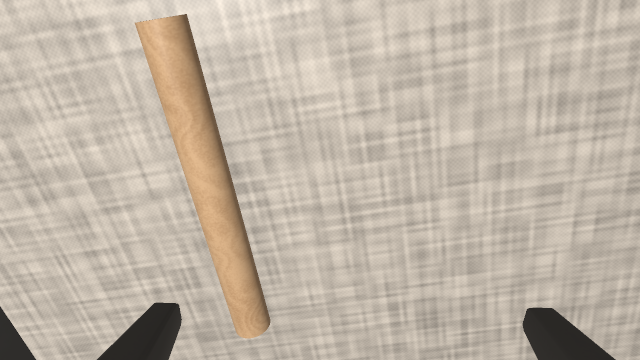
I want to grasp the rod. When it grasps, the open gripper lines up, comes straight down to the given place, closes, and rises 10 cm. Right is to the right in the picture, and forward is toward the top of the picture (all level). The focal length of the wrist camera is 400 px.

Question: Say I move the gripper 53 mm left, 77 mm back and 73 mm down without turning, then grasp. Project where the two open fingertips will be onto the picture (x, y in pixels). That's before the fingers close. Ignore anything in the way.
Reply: (149, 321) and (342, 324)

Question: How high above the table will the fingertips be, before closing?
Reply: 8 mm

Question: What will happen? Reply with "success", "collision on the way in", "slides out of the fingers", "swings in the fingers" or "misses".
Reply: success
